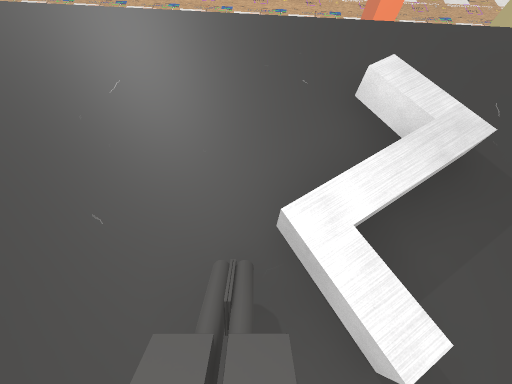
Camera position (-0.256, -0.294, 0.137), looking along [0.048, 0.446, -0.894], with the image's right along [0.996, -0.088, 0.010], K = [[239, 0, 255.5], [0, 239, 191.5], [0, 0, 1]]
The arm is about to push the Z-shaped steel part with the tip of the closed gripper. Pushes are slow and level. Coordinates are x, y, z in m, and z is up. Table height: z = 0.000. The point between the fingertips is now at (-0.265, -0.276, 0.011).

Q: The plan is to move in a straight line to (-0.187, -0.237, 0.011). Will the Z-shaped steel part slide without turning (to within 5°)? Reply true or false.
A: true
